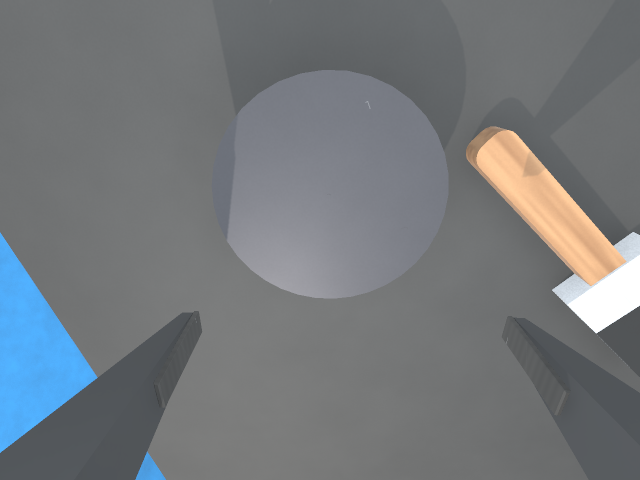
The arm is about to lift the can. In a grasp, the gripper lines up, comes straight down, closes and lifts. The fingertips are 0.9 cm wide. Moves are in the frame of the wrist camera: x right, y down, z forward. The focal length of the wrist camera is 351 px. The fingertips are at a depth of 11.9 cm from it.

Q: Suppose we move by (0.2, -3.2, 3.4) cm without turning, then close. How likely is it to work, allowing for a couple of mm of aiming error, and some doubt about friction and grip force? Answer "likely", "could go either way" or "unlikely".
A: could go either way
